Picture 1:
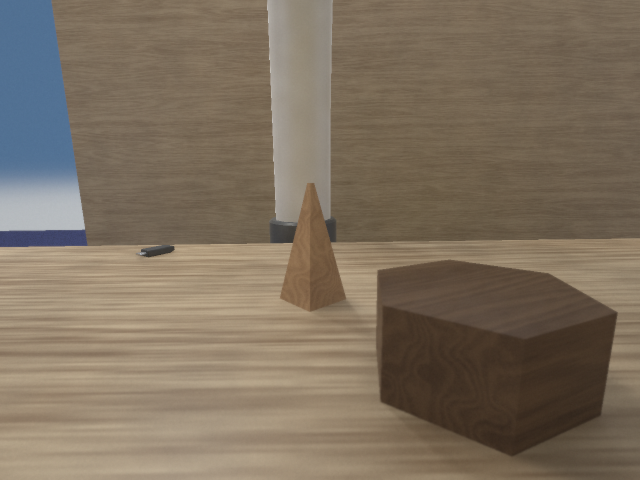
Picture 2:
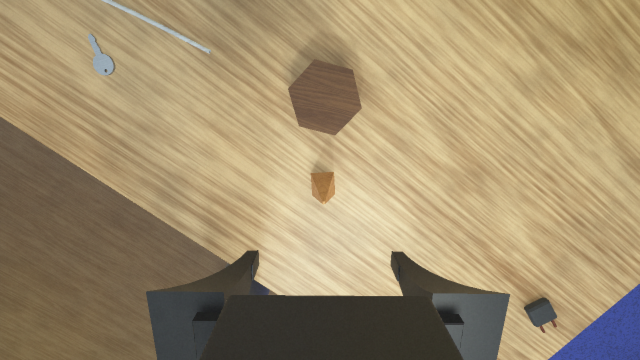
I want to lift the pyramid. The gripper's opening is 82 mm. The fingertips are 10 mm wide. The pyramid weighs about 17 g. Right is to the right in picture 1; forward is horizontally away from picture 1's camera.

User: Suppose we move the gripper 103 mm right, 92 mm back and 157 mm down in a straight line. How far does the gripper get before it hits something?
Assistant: All the way
